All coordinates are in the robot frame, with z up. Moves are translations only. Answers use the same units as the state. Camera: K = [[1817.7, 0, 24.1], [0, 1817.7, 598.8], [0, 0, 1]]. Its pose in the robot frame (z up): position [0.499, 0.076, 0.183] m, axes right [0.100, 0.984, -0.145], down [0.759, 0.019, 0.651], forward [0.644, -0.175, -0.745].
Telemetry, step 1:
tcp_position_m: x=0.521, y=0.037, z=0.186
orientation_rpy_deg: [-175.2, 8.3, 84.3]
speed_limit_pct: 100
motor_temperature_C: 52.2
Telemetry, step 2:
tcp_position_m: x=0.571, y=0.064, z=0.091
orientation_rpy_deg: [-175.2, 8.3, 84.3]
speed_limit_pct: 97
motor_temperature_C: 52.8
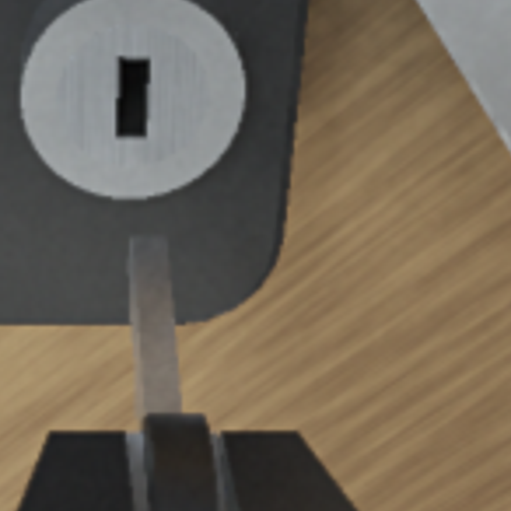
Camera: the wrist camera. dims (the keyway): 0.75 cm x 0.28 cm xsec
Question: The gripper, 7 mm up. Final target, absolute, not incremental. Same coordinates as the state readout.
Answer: x=0.571, y=0.064, z=0.098
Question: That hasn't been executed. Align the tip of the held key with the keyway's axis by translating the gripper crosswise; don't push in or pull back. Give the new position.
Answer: x=0.571, y=0.064, z=0.091
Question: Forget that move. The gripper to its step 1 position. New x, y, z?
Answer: x=0.521, y=0.037, z=0.186
